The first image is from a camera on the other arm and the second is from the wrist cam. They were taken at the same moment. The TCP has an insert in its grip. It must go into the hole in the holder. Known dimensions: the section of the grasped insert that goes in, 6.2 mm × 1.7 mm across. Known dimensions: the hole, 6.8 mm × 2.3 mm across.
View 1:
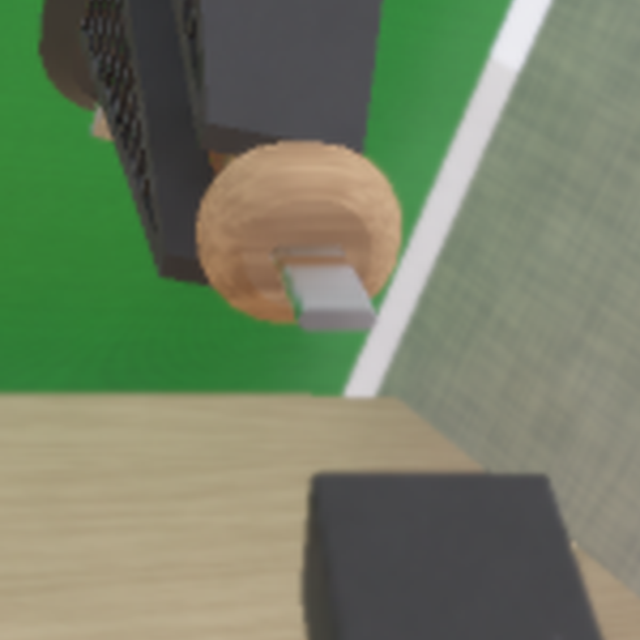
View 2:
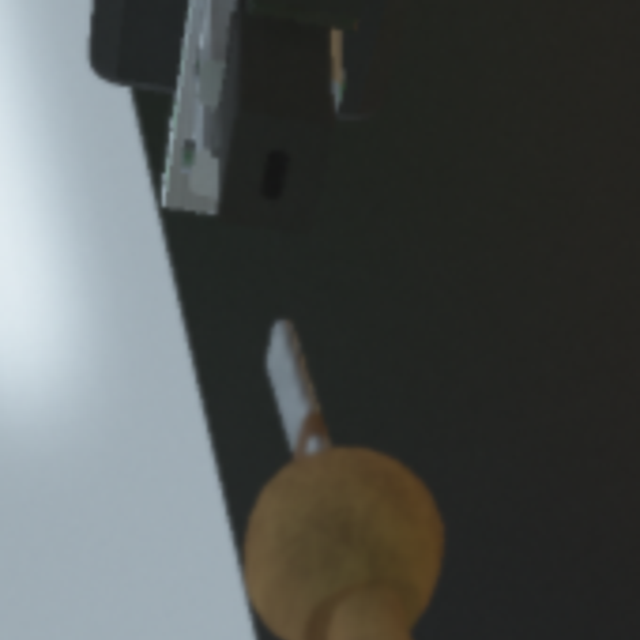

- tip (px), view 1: [337, 320]
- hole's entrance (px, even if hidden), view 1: [421, 538]
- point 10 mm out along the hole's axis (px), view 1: [401, 449]
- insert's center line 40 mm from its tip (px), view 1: [277, 187]
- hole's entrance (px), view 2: [274, 175]
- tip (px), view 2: [279, 343]
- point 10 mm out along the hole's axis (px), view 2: [275, 239]
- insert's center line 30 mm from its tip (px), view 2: [361, 613]
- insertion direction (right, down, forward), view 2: [-0.07, -0.75, 0.66]
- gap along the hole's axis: 27 mm
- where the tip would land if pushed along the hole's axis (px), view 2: [277, 155]
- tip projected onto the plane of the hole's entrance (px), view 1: [380, 536]
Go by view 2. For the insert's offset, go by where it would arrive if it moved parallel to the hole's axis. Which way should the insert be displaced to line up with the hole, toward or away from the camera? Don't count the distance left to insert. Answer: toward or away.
away
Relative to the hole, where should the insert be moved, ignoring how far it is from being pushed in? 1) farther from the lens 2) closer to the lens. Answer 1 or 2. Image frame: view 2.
1
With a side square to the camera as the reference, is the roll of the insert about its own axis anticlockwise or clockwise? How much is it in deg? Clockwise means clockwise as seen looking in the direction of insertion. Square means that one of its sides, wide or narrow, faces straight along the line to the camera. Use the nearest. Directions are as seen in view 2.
clockwise, 21°
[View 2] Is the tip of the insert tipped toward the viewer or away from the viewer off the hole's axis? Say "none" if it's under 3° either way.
none
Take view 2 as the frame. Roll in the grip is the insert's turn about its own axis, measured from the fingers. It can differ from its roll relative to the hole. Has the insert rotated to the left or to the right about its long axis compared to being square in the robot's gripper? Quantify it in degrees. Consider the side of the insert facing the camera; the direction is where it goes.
right, 13°
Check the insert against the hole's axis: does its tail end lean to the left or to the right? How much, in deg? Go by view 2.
right, 12°
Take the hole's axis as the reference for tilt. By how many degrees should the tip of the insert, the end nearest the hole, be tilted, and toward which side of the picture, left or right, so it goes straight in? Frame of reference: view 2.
12° to the right
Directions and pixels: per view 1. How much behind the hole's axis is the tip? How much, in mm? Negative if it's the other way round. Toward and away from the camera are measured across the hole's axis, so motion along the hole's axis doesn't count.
-1
